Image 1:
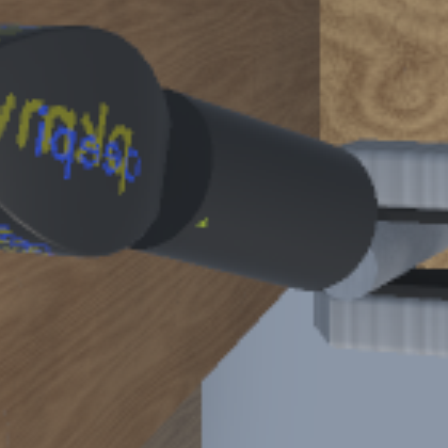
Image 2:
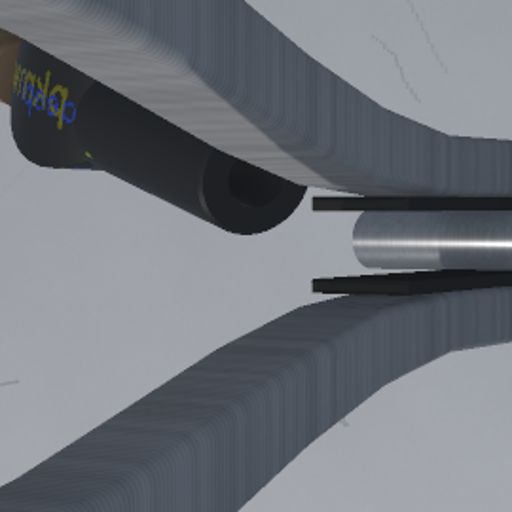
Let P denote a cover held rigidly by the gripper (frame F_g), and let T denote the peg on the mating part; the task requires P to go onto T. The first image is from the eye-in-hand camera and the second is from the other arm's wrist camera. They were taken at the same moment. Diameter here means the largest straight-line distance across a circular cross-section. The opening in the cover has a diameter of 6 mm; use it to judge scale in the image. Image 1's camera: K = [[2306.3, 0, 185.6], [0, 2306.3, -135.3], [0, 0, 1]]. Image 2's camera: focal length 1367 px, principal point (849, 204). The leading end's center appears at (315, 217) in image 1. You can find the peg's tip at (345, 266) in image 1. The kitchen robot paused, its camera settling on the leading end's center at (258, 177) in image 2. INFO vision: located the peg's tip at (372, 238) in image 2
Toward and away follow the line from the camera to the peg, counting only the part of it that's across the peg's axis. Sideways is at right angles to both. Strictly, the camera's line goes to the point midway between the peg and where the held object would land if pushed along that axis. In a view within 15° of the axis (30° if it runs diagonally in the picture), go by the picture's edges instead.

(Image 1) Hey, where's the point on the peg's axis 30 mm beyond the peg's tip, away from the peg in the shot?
(219, 331)

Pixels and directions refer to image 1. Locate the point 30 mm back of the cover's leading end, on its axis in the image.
(83, 149)

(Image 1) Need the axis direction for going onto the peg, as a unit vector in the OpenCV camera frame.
[0.36, 0.01, 0.93]

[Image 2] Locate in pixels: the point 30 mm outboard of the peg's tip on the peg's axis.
(119, 236)

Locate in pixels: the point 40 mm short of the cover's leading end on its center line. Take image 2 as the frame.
(49, 84)

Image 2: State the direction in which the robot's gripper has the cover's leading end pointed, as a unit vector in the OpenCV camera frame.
[0.80, 0.27, -0.53]

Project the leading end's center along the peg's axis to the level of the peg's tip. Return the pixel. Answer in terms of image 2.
(362, 176)

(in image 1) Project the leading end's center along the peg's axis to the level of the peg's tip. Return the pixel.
(360, 198)

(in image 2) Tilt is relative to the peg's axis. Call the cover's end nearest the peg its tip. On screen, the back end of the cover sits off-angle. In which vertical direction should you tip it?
Down

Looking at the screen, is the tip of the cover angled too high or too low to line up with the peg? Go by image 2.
Too low

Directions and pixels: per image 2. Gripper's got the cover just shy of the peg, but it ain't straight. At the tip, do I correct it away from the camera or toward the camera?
Away

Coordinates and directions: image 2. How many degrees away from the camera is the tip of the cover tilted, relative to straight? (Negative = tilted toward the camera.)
-15°

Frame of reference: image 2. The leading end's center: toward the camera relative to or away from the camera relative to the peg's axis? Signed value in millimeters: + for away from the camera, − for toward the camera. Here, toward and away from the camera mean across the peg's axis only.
-1

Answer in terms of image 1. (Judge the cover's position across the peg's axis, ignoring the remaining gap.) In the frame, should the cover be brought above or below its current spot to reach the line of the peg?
Below

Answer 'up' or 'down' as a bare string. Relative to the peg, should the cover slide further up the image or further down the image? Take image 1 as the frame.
down
